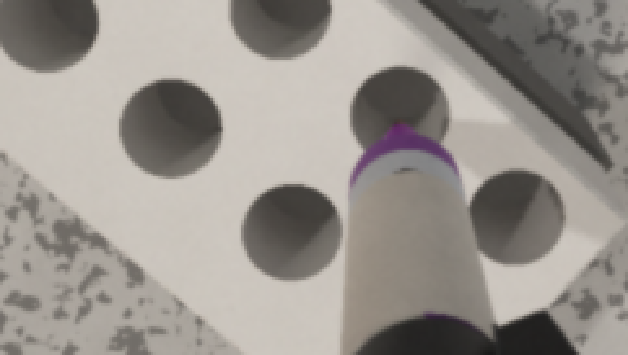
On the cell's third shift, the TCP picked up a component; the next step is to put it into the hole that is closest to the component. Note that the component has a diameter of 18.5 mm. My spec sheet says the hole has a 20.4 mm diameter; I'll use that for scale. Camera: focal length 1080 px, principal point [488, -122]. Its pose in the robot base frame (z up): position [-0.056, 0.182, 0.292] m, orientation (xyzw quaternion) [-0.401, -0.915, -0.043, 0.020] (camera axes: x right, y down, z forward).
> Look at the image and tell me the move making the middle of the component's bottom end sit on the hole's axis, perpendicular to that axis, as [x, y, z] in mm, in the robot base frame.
[0.0, 0.1, 0.0]
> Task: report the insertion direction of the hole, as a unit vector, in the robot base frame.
[0.00, 0.00, -1.00]
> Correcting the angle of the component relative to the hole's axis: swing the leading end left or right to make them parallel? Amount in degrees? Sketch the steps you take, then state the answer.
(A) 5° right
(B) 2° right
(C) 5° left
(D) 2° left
Leading end at [399, 124]
50 mm back along its center line: [408, 222]
If it were straight, that would be at [396, 220]
The difference has a component of 12.4 px right
At about 6.65 px/mm, that's 12.4 / 6.65 = 1.9 mm
Its tail end leans asin(1.9 / 50) = 2° that way, so its leading end points left
Answer: B
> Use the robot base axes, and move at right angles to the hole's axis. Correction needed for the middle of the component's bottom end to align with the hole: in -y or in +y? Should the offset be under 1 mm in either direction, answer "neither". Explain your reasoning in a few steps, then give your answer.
Move right ≈ 0.0 mm, along [-0.65, 0.76, 0.00]
Move away from the camera ≈ 0.1 mm, along [0.76, 0.65, 0.00]
y: 0.0 × 0.76 + 0.1 × 0.65 = 0.1 mm
Answer: neither
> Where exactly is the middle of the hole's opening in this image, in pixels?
[400, 115]
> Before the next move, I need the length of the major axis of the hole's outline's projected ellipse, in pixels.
101 px
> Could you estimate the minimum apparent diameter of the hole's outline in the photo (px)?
97 px
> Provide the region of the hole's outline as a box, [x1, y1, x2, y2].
[349, 66, 449, 164]
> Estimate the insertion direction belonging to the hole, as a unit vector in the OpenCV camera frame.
[-0.07, -0.06, 1.00]
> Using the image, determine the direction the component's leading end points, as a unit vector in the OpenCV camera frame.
[-0.11, -0.07, 0.99]
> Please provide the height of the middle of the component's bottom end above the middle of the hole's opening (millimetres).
6.6 mm
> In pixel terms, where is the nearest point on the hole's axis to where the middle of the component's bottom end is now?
[399, 125]
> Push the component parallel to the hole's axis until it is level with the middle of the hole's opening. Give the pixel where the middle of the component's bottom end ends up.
[399, 115]
